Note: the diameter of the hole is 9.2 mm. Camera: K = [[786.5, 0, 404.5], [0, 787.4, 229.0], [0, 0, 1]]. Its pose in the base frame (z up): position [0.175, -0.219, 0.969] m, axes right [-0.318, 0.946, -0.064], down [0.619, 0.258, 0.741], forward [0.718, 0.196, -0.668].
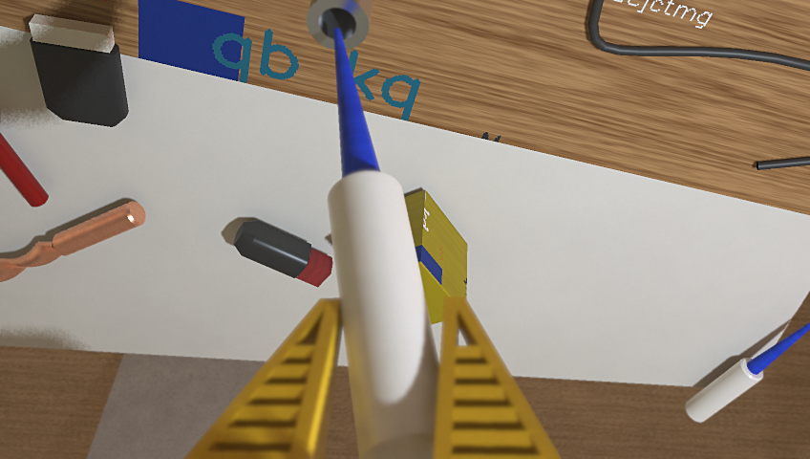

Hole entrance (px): [337, 24]
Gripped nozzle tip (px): [336, 31]
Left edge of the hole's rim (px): [319, 19]
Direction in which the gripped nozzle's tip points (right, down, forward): [-0.16, -0.76, 0.63]
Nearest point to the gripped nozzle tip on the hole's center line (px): [336, 28]
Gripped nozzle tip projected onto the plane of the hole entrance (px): [337, 26]
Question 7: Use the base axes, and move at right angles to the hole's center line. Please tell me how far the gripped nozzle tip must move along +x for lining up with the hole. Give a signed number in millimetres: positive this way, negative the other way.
-0.6
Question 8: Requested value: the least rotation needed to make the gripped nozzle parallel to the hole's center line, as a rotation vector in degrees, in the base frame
[13, 2, 0]
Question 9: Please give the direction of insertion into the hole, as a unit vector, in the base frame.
[0.00, 0.00, -1.00]
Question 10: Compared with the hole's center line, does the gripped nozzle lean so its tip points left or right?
Left
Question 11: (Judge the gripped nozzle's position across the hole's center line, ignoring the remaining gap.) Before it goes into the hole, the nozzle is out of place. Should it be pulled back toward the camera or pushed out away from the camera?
Pulled back
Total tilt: 13°
